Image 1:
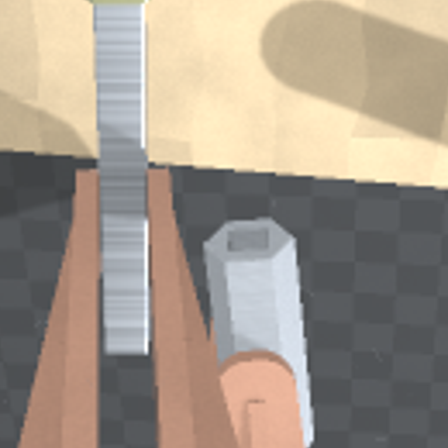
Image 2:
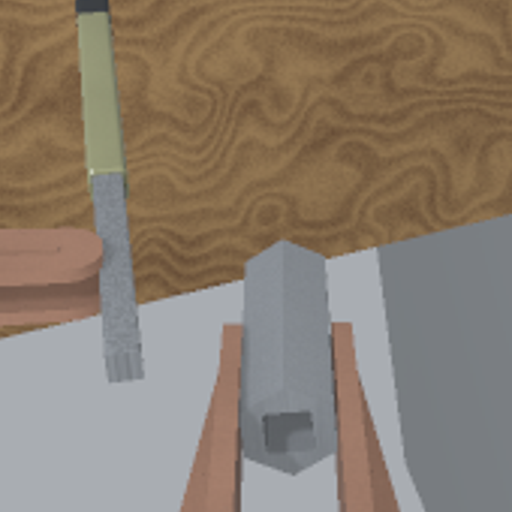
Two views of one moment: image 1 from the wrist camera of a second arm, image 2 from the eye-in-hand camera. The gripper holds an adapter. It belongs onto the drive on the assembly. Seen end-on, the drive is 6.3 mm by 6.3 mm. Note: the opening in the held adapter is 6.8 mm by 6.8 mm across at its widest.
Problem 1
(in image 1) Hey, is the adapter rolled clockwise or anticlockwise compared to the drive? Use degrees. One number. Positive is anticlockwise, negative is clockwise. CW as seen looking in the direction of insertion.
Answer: 3
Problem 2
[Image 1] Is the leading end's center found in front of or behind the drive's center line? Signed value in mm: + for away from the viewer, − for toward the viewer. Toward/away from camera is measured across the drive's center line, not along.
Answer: 29
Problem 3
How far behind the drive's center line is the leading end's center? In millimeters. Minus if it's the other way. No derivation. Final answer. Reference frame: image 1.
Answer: 29
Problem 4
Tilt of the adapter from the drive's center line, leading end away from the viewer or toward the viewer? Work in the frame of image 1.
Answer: away
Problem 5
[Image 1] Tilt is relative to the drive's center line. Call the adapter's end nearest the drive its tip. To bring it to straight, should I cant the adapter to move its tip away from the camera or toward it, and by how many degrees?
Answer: Tip toward the camera, 9°
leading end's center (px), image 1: (248, 239)
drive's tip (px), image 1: (127, 338)
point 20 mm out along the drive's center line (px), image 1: (129, 433)
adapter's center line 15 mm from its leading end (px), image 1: (257, 315)
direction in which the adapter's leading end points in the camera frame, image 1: [-0.12, -0.91, -0.40]
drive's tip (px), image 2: (124, 367)
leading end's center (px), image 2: (286, 277)
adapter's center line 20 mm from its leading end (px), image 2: (287, 344)
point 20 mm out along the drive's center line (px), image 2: (131, 447)
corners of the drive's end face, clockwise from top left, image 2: (104, 356), (140, 351), (144, 378), (108, 383)
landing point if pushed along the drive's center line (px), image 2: (282, 260)
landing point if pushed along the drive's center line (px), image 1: (249, 215)
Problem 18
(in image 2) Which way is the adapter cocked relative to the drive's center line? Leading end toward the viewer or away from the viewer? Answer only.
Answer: away
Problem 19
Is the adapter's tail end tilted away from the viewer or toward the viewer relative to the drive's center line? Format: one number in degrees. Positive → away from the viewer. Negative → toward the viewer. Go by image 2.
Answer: -7
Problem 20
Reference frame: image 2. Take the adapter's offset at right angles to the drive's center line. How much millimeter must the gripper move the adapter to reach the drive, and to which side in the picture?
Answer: 30 mm to the left
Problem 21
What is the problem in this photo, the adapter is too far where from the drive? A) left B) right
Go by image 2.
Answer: B
